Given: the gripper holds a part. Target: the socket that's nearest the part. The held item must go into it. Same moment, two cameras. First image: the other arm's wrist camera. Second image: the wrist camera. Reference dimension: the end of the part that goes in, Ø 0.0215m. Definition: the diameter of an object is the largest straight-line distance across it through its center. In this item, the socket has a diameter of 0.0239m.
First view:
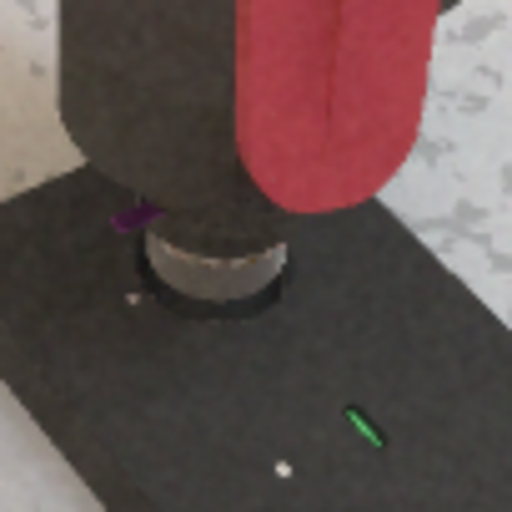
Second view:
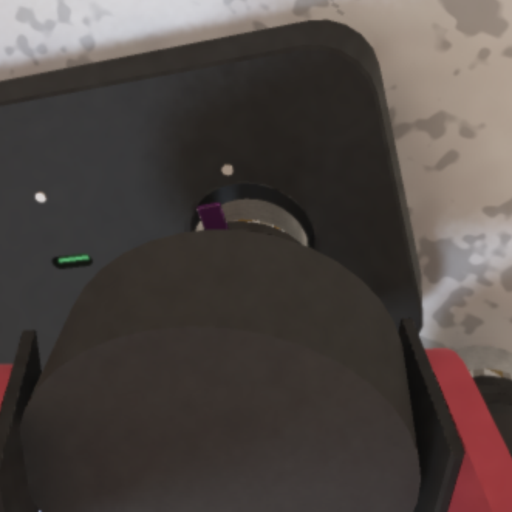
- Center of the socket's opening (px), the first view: (213, 260)
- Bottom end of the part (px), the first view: (215, 254)
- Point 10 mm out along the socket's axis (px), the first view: (221, 216)
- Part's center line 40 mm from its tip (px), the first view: (234, 44)
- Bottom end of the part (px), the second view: (250, 245)
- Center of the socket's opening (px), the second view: (251, 240)
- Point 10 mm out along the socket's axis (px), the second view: (240, 274)
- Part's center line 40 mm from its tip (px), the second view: (225, 422)
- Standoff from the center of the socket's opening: 1.1 mm
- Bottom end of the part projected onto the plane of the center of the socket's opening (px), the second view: (252, 241)
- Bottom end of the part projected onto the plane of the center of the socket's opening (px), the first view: (214, 259)
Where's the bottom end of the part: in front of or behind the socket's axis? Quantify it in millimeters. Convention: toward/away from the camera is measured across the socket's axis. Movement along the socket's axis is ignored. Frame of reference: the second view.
Behind, 0.3 mm
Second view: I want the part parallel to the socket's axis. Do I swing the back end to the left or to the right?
Left
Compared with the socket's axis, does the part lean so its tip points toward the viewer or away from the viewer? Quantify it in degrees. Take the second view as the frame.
Away, 3 degrees
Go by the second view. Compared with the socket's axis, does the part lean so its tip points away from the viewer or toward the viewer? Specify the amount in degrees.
Away, 3 degrees
